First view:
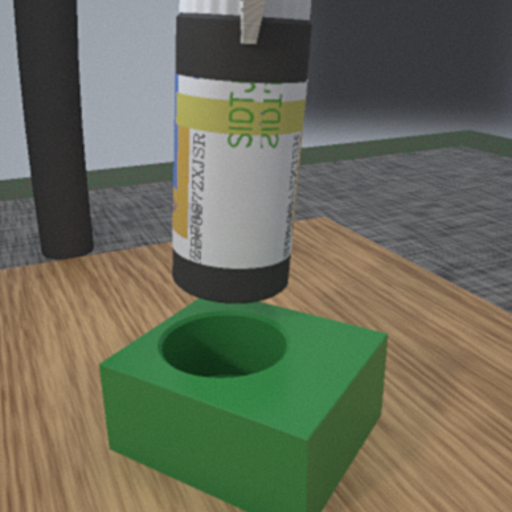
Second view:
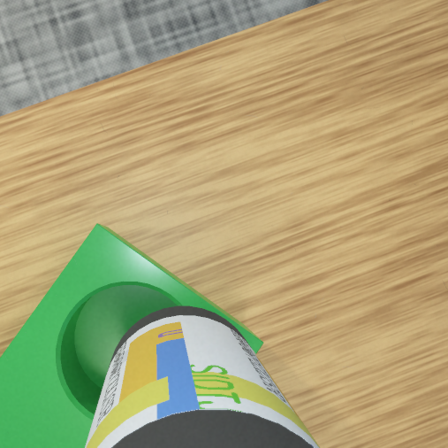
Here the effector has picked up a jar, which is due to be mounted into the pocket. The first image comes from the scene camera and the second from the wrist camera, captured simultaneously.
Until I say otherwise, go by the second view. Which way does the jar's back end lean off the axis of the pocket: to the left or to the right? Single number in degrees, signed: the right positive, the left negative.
0.0
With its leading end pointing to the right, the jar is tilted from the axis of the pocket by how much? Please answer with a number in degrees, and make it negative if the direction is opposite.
0.0
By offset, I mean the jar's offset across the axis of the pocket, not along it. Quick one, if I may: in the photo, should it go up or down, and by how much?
Up, 5.1 mm
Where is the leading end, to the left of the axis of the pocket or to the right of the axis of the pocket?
Right
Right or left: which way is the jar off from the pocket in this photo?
It's off to the right.
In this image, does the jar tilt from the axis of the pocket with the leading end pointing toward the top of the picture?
Yes
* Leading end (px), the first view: (230, 279)
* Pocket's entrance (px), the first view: (224, 340)
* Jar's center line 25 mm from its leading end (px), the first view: (232, 237)
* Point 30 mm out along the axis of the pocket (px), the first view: (222, 289)
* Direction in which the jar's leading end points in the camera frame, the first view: [-0.06, 0.93, 0.36]
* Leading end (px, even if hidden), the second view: (182, 379)
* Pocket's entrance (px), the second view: (128, 354)
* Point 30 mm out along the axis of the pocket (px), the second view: (124, 370)
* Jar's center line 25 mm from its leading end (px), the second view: (186, 402)
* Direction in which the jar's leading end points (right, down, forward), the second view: [-0.02, 0.00, 1.00]
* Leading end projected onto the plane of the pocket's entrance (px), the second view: (179, 365)
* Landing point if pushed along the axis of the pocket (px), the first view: (231, 318)
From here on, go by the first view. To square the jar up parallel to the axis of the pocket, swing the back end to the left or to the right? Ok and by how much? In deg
4.2° left
